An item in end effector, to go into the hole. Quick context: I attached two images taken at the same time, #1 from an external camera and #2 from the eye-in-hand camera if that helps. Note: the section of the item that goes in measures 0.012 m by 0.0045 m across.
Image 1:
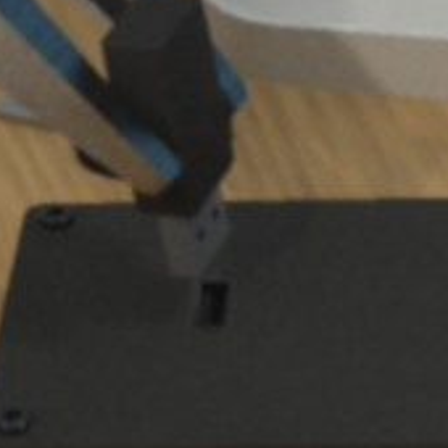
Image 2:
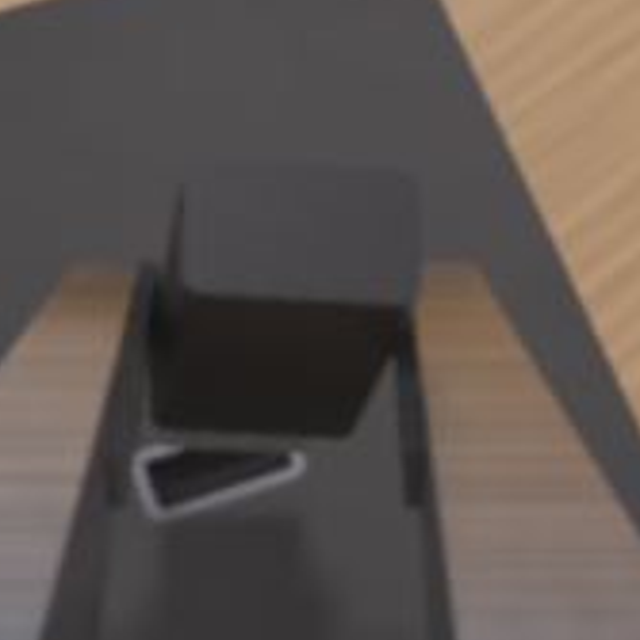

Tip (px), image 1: (200, 253)
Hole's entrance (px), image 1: (211, 304)
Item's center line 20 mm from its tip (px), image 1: (177, 141)
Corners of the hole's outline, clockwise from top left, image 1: (198, 282), (229, 282), (224, 327), (192, 327)
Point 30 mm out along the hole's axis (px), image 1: (198, 130)
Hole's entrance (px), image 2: (218, 464)
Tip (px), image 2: (236, 425)
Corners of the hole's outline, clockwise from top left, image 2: (141, 462), (275, 418), (294, 466), (159, 511)
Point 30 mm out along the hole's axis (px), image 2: (218, 316)
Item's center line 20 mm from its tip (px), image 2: (265, 341)
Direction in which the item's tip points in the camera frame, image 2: [-0.14, 0.35, 0.93]
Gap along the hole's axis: 9.9 mm
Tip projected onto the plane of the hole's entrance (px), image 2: (235, 468)
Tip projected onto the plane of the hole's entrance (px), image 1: (204, 309)

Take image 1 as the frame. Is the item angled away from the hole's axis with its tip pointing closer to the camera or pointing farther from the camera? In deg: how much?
3° farther

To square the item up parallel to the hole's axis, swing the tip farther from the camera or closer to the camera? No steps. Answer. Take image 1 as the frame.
Closer

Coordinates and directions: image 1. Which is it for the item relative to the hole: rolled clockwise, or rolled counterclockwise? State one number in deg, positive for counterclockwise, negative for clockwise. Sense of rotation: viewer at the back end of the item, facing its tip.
-20

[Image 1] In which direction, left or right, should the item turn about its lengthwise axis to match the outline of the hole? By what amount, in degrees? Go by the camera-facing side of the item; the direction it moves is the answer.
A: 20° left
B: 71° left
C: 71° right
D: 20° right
D

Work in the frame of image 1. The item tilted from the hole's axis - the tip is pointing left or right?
Right

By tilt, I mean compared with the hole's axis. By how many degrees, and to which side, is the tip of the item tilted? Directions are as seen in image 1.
6° to the right

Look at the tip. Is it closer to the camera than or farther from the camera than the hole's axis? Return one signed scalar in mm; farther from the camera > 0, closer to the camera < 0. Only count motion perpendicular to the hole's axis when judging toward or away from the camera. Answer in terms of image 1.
-1.2

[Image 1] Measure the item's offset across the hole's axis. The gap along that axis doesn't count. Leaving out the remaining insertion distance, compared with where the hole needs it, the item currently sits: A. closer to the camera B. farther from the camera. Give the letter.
A
